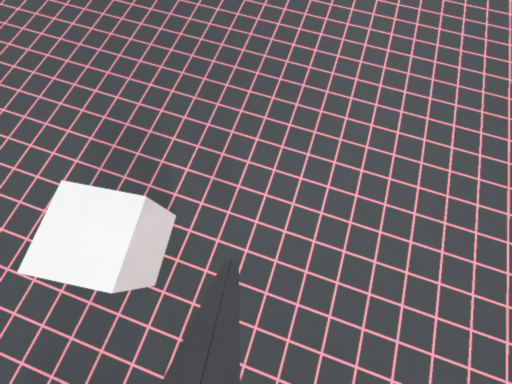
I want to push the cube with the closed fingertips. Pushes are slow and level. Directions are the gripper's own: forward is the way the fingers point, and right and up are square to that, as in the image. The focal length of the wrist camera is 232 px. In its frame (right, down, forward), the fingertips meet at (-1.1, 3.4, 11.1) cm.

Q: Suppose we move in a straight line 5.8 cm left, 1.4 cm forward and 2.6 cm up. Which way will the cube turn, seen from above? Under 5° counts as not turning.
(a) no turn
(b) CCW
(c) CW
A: b

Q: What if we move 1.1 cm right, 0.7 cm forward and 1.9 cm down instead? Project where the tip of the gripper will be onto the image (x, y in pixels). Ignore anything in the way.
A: (254, 290)

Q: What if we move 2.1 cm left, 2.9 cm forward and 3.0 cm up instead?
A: (200, 189)
